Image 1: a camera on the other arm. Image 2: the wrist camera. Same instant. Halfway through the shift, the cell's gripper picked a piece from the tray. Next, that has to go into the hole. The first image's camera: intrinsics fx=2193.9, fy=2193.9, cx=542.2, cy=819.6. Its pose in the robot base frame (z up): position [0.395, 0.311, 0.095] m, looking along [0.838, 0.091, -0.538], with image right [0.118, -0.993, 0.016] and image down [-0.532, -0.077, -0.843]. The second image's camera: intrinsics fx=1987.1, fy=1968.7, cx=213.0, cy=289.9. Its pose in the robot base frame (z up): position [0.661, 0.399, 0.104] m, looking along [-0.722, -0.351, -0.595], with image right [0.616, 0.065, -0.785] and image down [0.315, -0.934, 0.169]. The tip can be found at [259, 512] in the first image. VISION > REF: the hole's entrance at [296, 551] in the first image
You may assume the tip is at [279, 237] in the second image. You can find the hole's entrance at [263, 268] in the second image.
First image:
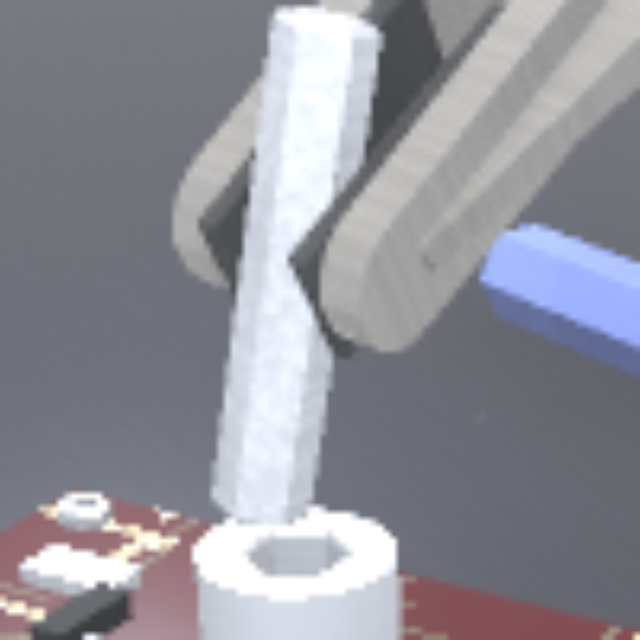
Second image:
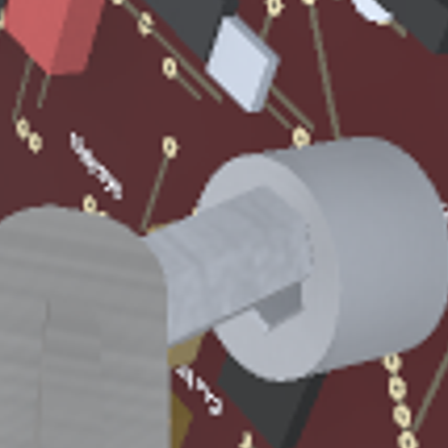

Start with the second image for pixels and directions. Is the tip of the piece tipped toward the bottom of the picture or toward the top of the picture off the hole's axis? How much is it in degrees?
Up, 11 degrees
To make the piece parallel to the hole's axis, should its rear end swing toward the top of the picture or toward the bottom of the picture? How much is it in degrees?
Up, 11 degrees
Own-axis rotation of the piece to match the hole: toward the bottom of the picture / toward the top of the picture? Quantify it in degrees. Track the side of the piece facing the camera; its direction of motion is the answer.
0 degrees
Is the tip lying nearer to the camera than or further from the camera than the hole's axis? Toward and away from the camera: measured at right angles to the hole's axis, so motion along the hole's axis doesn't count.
Nearer
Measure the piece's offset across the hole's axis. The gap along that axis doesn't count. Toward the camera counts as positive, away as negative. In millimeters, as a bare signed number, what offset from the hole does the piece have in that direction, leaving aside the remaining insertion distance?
4.7
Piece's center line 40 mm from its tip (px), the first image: [327, 22]
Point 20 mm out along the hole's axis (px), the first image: [285, 319]
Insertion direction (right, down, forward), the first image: [-0.02, 0.84, 0.54]
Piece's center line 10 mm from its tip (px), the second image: [173, 285]
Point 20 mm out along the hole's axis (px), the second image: [32, 317]
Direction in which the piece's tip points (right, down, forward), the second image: [0.73, -0.35, 0.59]
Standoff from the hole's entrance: 1.7 mm
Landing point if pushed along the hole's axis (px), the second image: [298, 233]
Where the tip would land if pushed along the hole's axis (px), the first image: [260, 531]
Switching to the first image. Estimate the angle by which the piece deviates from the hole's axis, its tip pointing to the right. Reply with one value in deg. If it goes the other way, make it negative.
-10
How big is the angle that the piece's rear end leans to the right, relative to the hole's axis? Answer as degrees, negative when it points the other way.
10
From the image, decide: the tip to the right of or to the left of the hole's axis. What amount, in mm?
Left, 2.9 mm
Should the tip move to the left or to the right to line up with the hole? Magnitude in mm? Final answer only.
Right, 2.9 mm
